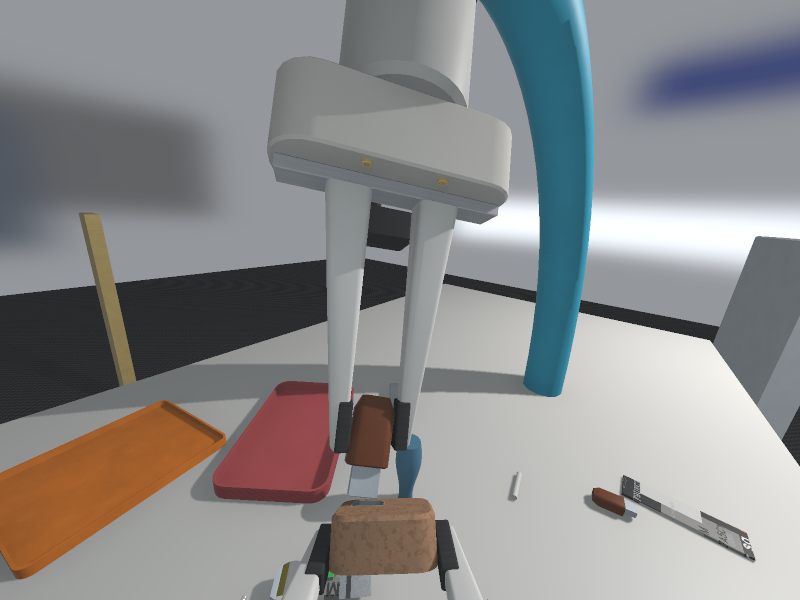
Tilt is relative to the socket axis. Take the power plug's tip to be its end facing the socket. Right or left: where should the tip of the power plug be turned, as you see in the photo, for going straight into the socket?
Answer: right

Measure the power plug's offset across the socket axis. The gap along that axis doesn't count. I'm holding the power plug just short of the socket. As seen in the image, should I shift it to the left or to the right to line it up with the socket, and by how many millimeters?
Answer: To the right, 3.2 mm
